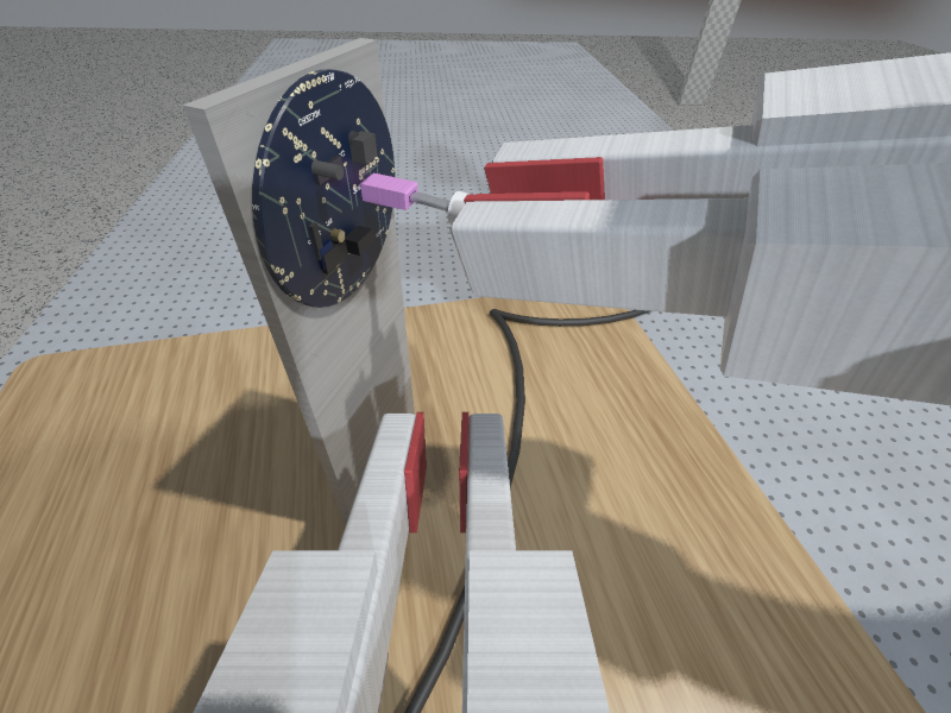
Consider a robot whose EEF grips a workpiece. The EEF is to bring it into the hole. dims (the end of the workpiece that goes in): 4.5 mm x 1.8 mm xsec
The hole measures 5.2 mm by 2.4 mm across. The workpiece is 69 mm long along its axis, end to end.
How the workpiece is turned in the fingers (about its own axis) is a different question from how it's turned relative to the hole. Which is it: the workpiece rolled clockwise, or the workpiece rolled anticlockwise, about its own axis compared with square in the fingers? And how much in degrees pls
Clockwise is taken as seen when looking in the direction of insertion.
Can't tell exactly from this view: somewhere between 37.0 degrees clockwise and 1.0 degrees clockwise. A closer look or another angle would help.

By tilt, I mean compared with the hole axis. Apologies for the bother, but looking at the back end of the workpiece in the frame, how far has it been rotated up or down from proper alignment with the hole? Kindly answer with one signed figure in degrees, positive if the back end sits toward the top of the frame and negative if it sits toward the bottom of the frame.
-2.8°

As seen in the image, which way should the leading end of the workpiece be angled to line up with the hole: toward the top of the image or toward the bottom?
bottom

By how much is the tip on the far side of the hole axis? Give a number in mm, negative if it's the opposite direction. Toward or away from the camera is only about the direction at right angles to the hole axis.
-0.1

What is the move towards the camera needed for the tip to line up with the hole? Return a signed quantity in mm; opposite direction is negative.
-0.1

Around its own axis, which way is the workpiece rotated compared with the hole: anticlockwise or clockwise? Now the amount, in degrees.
Unclear from this view: somewhere between 22.0 degrees clockwise and 14.0 degrees anticlockwise. A closer look or another angle would help.

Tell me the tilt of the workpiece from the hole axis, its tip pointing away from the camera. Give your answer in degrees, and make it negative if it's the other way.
+2.7

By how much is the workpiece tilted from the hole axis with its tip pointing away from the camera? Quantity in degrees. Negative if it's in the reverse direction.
+2.7

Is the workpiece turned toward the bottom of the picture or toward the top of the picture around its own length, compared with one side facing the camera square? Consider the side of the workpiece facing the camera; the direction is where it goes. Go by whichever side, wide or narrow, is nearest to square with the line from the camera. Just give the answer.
Down
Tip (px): (413, 196)
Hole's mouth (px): (412, 196)
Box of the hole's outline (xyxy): [408, 190, 416, 202]
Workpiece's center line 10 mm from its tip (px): (442, 204)
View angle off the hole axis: 64.8 degrees

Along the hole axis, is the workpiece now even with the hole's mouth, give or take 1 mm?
Yes
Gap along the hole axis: 0.3 mm
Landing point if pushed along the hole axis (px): (412, 196)
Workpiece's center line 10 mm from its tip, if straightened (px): (443, 202)
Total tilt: 3.9 degrees
